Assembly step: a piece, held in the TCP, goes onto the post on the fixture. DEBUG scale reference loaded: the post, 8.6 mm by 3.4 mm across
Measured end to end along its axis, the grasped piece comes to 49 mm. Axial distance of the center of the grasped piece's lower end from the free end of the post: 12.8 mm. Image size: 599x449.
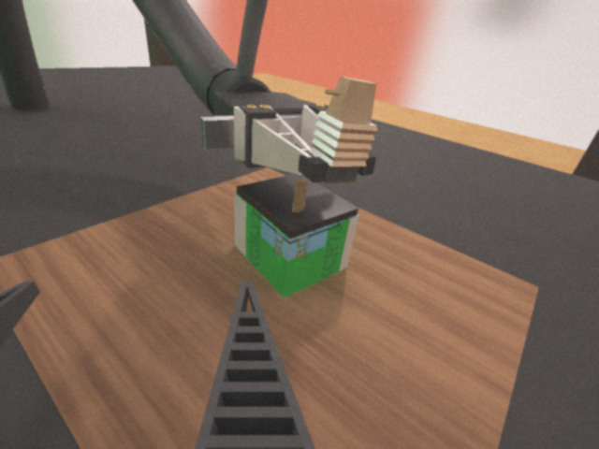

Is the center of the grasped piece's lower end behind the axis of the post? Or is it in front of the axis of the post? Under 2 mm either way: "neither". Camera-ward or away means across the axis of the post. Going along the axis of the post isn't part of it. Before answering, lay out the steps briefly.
Bottom at (332, 176), post at (301, 180)
Gap along the axis ≈ 12.8 mm
Pushed straight on, it lands at (328, 198)
Its miss has a component of 13.7 px toward the viewer
Scale that way ≈ 0.74 px/mm
Offset = 13.7 / 0.74 = 18.5 mm
Answer: In front

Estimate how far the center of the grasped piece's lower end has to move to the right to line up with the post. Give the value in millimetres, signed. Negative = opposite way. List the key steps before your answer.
Bottom at (332, 176), post at (301, 180)
Gap along the axis ≈ 12.8 mm
Pushed straight on, it lands at (328, 198)
Its miss has a component of 29.4 px to the right
Scale that way ≈ 1.72 px/mm
Offset = 29.4 / 1.72 = 17.1 mm
Answer: -17.1

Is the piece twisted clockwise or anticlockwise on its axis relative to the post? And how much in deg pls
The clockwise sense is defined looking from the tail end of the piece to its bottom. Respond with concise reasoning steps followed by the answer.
Across its bottom, its midline runs from (316, 177) to (347, 176)
Matched to the post, that would run from (318, 178) to (345, 175)
So it's rolled about 9° clockwise
Answer: 9 deg clockwise

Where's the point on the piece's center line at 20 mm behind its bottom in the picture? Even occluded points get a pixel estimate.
(342, 140)

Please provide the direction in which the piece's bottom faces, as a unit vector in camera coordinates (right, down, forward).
[-0.20, 0.85, 0.49]

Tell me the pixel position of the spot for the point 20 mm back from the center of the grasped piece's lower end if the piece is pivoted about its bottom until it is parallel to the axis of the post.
(338, 140)
